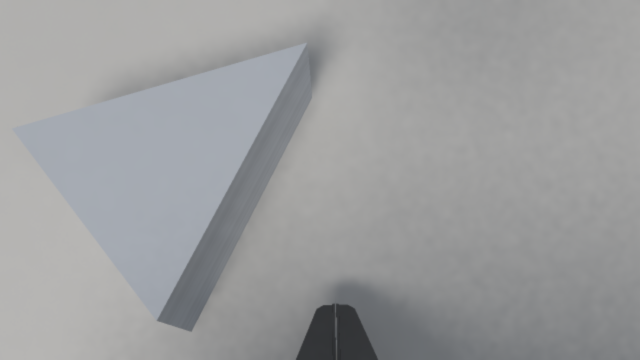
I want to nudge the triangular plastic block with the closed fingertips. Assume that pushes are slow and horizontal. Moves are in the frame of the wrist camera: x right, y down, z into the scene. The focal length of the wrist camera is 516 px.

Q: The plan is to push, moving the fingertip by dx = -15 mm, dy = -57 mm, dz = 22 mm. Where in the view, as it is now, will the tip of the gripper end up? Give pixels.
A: (278, 74)

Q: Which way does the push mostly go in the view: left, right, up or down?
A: up

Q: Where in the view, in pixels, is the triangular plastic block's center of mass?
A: (178, 175)

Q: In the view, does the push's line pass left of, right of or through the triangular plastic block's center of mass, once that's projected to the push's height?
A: Right of it

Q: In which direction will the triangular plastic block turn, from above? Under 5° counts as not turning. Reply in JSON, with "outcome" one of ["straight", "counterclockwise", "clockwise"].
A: {"outcome": "counterclockwise"}

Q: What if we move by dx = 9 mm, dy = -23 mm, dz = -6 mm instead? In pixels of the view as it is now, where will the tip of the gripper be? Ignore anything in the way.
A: (380, 206)
